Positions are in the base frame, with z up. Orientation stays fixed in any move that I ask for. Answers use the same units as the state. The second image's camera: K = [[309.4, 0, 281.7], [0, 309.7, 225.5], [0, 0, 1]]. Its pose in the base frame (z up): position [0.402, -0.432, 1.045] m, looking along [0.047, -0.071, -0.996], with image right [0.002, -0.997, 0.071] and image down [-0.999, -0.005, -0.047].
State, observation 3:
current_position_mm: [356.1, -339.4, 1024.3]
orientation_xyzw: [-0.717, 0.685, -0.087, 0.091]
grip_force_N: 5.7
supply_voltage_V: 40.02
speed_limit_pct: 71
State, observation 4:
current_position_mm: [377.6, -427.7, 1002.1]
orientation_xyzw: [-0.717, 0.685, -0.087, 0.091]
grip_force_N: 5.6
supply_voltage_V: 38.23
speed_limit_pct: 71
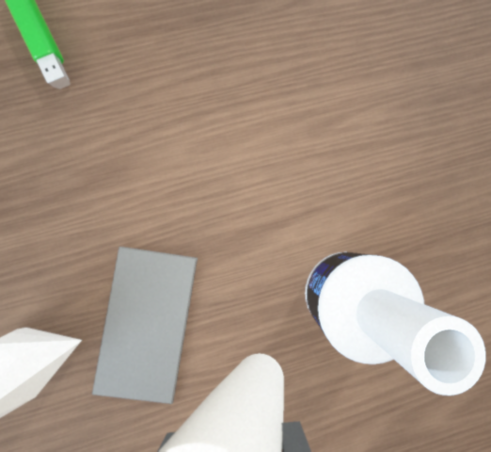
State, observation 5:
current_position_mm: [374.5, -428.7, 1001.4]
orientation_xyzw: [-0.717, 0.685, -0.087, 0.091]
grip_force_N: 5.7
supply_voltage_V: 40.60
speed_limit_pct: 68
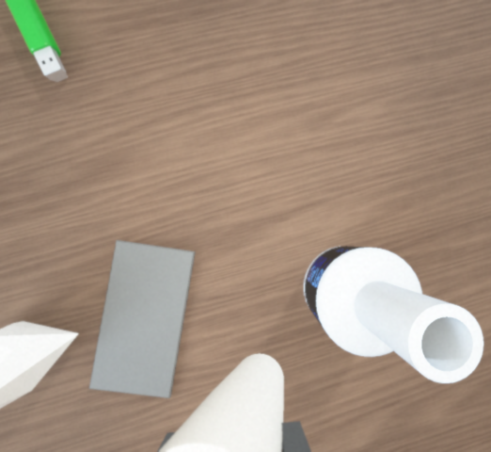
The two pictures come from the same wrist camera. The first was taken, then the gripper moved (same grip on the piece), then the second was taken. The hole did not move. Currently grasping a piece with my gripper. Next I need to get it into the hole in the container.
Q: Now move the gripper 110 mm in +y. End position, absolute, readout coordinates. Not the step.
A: [374.5, -318.7, 1001.4]
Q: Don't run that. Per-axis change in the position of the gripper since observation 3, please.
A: [18.4, -89.3, -22.9]
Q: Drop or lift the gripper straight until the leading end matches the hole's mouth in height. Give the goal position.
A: [374.5, -428.7, 997.5]
